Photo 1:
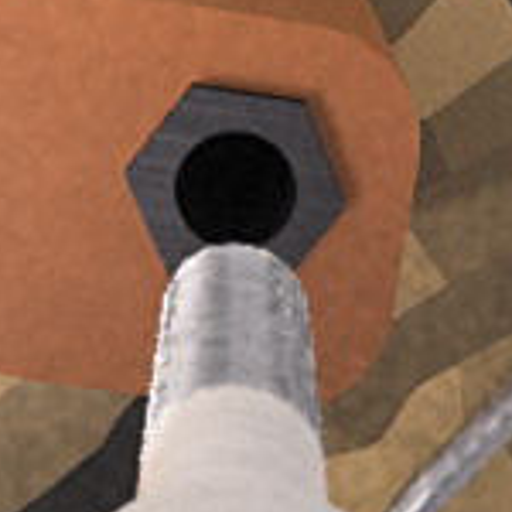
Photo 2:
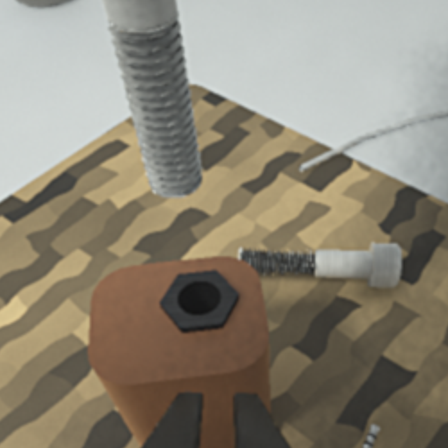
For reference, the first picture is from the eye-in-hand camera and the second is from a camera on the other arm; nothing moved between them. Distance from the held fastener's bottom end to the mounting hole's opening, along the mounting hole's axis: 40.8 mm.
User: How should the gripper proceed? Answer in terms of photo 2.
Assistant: It's lined up and straight, so push it straight in.
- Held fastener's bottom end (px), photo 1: (235, 312)
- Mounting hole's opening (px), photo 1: (235, 191)
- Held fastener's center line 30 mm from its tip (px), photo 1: (233, 450)
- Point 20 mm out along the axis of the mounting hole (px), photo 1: (234, 243)
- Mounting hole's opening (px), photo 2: (199, 297)
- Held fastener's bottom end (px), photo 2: (176, 181)
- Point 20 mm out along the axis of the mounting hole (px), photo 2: (189, 248)
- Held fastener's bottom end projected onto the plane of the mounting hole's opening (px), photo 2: (200, 297)
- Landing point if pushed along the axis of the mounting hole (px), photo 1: (238, 191)
